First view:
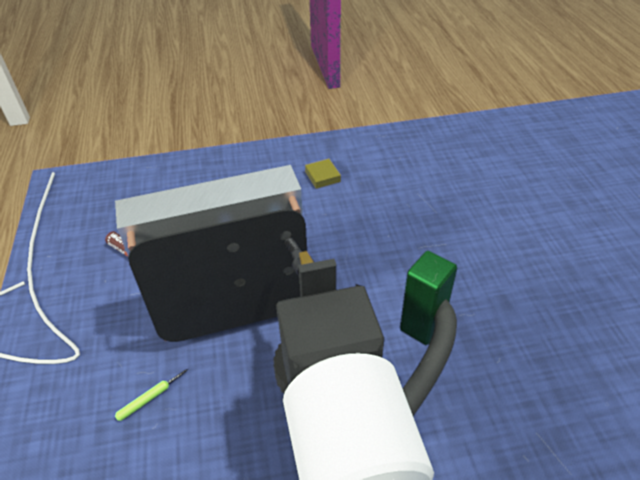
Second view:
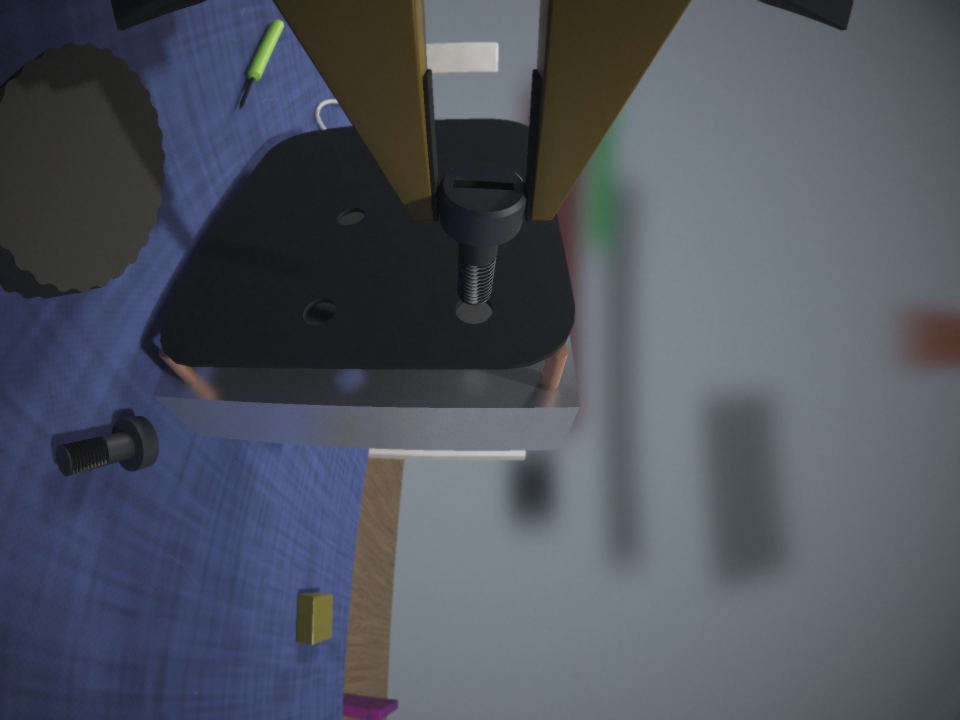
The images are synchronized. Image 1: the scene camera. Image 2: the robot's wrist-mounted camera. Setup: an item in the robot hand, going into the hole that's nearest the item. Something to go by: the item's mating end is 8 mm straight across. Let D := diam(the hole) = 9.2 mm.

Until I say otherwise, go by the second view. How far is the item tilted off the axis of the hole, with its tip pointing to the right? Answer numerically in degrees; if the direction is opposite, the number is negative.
-4
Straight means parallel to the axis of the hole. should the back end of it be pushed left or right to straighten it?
left
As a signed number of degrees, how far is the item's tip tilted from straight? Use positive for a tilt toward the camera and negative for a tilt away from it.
-8°
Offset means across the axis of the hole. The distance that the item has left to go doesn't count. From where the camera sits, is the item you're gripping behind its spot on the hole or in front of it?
In front
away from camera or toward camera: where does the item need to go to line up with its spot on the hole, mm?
away from camera, 1.1 mm
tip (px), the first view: [289, 241]
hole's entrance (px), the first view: [285, 235]
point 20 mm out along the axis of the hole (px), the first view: [292, 254]
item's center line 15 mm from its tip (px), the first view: [297, 254]
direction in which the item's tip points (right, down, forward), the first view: [-0.41, -0.59, 0.69]
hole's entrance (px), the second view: [473, 309]
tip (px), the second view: [474, 292]
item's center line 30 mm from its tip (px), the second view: [483, 193]
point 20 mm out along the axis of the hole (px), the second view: [472, 247]
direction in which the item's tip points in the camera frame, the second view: [-0.07, 0.45, 0.89]
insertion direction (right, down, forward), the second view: [0.00, 0.57, 0.82]
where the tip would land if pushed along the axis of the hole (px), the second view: [474, 312]
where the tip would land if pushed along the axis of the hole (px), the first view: [286, 235]
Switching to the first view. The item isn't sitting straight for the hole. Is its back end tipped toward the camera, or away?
Toward
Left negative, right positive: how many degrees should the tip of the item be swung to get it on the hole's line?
8°
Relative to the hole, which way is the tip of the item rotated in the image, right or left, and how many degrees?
Left, 8 degrees
